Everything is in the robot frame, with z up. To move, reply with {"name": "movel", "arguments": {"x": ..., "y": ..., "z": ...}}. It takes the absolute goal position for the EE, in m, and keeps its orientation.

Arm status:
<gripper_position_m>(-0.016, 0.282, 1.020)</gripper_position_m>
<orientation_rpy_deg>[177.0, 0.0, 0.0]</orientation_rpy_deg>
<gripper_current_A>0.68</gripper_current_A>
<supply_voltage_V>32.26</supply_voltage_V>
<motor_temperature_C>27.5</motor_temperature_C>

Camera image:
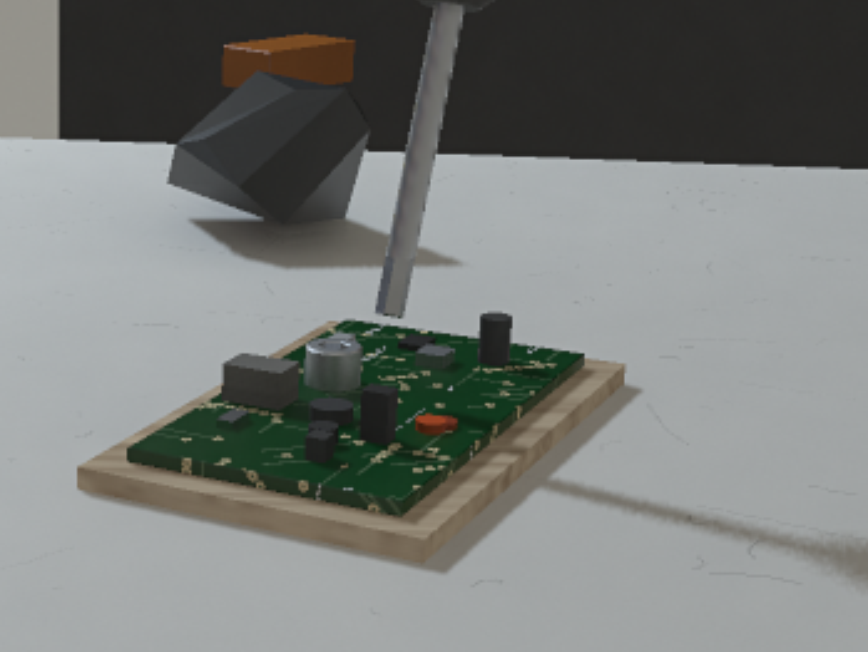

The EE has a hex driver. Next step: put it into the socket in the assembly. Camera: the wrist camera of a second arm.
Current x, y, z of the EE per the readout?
(-0.016, 0.282, 1.020)
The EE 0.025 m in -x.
{"name": "movel", "arguments": {"x": -0.041, "y": 0.282, "z": 1.020}}
